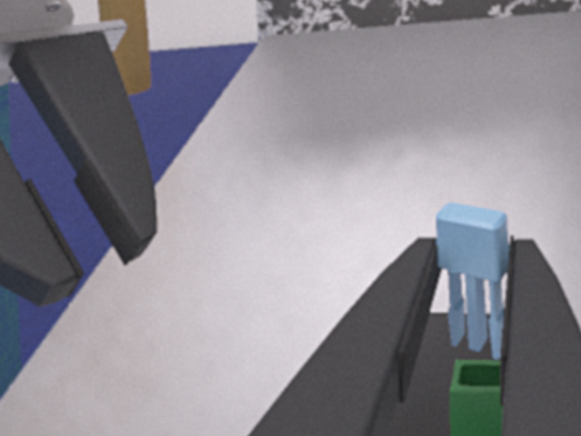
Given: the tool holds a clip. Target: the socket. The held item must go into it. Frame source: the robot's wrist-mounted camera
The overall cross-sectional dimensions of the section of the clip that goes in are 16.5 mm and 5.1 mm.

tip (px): (478, 344)
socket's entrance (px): (489, 375)
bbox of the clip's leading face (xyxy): [451, 330, 505, 359]
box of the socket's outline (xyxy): [458, 364, 520, 387]
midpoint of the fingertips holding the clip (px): (476, 252)
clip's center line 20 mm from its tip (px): (474, 273)
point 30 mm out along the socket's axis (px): (488, 275)
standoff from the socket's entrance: 12.2 mm
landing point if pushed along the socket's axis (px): (478, 385)
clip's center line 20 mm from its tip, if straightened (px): (477, 276)
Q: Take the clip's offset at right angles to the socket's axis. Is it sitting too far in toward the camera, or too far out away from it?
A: Too far in toward the camera
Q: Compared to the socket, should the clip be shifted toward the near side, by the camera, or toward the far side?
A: Toward the far side, 2.8 mm.
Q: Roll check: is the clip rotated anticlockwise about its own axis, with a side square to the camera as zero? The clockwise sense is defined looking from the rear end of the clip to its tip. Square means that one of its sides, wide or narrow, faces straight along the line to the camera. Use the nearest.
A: no
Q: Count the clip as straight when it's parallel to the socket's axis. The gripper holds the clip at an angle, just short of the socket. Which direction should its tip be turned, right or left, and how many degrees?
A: Left, 3 degrees
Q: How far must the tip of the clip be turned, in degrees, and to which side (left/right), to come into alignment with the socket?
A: 3 degrees, left
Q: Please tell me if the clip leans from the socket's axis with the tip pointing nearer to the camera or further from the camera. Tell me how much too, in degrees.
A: 3 degrees nearer
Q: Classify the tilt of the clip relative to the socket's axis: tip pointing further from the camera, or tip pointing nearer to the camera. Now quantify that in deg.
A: 3 degrees nearer
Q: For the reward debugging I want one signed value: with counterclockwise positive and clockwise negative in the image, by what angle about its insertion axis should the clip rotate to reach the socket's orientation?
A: 21°
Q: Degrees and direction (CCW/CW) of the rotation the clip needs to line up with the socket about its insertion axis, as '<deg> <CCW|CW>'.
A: 21 CCW
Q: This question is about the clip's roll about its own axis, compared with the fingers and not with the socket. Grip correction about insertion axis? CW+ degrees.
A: -21°
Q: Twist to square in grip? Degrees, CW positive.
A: -21°
